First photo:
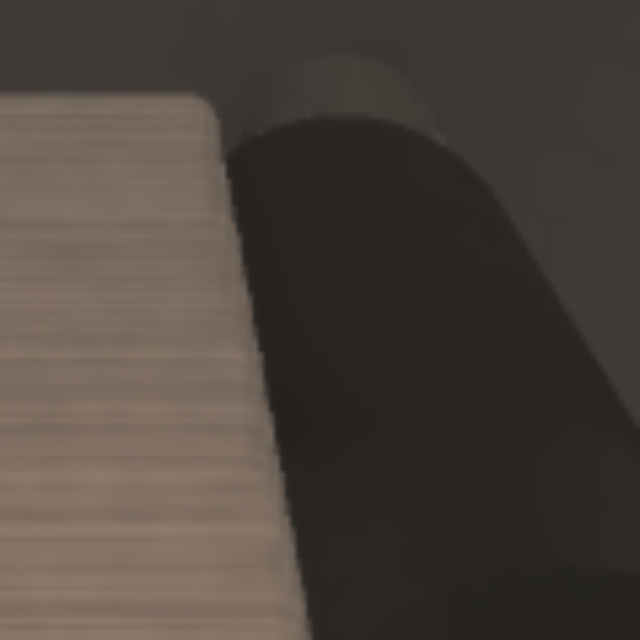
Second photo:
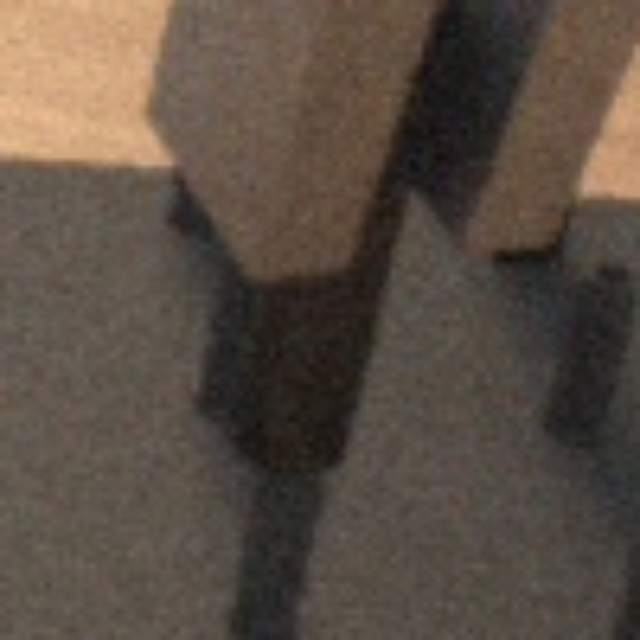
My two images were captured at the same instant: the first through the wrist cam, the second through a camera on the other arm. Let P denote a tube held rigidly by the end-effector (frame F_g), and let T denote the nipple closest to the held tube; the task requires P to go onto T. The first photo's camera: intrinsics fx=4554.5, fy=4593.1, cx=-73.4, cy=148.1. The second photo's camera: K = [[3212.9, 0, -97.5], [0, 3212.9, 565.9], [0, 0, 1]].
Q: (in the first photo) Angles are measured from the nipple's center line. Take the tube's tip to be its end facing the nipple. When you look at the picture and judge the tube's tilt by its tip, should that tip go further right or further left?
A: The tip should go further right.

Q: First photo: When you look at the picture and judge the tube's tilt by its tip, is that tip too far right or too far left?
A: The tip is too far left.

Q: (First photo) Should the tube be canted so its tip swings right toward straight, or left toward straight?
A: Right

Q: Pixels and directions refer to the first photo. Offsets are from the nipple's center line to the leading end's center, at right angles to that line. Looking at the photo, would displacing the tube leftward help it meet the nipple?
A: No
